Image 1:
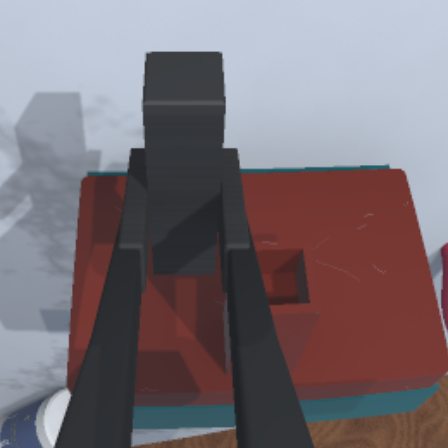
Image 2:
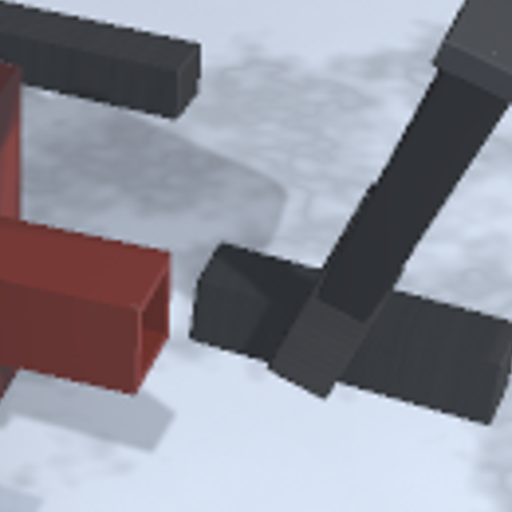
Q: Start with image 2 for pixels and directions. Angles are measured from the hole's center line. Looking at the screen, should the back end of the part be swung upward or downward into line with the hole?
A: upward
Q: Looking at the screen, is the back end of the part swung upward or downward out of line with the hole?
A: downward
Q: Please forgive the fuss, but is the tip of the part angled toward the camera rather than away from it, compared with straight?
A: Yes
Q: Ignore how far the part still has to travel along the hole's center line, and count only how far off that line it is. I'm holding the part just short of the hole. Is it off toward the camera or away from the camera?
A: It's off away from the camera.
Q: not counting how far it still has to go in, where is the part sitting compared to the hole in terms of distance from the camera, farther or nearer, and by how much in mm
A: farther, 22.7 mm
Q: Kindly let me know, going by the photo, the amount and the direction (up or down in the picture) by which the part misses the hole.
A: Up, 8.7 mm
